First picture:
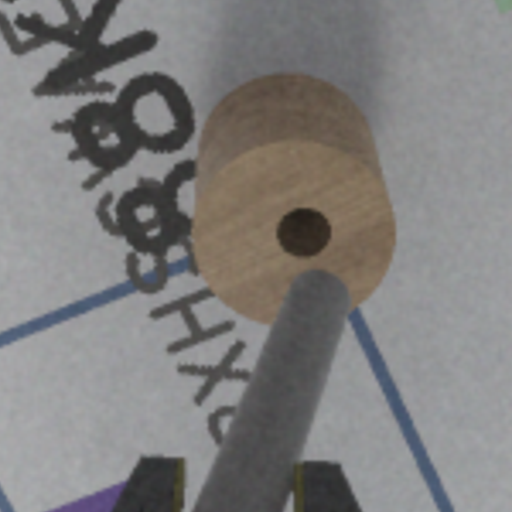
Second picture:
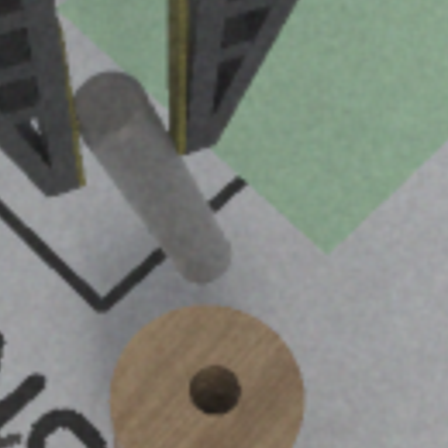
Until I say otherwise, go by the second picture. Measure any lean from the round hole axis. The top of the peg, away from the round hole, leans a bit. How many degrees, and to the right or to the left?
12° to the left
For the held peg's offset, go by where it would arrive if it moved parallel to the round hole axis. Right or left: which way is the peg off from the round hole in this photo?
It's off to the left.
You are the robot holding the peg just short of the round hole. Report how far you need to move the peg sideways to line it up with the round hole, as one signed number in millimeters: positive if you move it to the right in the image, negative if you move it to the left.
+5.0 mm
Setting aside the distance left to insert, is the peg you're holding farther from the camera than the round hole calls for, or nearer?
Farther
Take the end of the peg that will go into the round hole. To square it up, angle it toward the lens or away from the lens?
Toward the lens
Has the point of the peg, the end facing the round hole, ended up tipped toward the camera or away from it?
Away from it
